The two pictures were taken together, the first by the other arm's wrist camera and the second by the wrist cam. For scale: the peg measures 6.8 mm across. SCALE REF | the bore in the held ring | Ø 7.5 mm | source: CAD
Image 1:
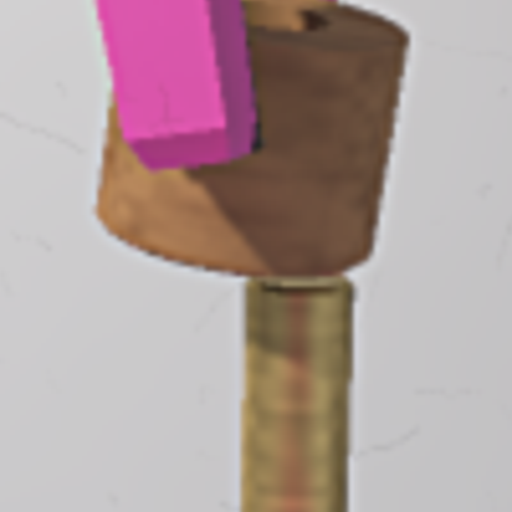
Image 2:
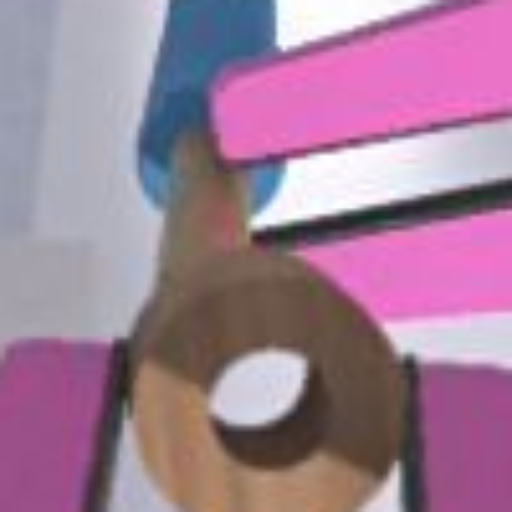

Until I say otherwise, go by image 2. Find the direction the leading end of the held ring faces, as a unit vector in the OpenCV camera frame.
[-0.13, -0.02, 0.99]
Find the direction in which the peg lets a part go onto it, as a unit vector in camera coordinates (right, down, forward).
[-0.03, -0.16, 0.99]
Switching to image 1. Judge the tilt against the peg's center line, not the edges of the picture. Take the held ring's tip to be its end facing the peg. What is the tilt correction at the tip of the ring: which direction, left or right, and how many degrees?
Right, 7.1°
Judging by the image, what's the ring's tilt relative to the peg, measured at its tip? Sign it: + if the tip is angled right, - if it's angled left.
-7.1°
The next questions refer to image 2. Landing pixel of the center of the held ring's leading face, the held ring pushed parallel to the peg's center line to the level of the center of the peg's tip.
(248, 355)
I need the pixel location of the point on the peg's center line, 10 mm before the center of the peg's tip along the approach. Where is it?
(196, 353)
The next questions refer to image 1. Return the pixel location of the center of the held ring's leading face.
(234, 232)
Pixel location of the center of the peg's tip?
(299, 277)
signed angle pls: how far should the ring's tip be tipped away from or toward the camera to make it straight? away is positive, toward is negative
-7.5°
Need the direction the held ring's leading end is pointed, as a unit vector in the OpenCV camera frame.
[-0.15, 0.93, 0.32]
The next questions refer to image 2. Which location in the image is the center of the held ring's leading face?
(248, 370)
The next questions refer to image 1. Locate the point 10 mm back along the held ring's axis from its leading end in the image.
(258, 71)
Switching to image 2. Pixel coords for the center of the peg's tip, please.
(200, 305)
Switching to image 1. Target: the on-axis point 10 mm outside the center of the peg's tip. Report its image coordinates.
(304, 115)
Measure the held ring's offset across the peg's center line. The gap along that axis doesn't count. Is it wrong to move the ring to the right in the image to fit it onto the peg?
No
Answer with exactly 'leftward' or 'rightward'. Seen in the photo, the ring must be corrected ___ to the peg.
rightward
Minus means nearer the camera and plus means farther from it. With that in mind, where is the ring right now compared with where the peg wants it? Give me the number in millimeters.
-3 mm
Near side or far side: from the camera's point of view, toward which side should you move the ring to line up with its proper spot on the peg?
Far side
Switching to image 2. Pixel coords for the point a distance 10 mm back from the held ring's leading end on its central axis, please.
(265, 400)
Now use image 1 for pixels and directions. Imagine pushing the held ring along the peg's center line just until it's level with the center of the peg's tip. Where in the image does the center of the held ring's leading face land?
(232, 283)
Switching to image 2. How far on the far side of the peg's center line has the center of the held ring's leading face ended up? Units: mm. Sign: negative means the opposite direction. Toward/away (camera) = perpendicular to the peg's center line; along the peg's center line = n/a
3
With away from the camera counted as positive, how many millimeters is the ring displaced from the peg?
3 mm
